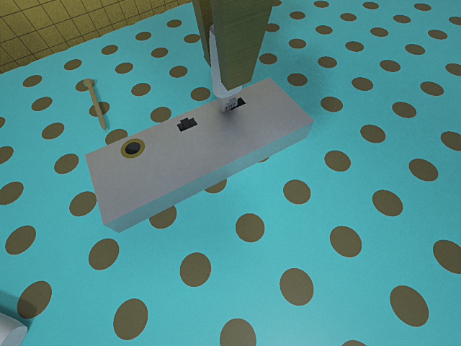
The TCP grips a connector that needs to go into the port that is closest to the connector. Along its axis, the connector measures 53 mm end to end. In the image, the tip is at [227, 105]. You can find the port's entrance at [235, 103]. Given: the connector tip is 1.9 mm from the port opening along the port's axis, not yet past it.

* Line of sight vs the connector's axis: 40.6°
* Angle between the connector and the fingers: 0.0°
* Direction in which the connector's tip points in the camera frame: [-0.01, 0.40, 0.91]
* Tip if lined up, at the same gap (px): [235, 101]

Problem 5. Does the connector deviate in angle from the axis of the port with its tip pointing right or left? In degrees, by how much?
2.8° left

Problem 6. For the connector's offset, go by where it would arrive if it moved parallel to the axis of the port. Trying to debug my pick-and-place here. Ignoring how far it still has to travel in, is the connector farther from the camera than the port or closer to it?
Closer

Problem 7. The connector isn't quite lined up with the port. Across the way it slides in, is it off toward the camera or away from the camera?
toward

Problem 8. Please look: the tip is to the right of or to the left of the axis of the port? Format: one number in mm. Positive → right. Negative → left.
-6.0

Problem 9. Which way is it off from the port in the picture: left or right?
Left

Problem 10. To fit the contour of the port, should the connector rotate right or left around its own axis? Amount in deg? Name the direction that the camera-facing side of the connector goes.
0.0°
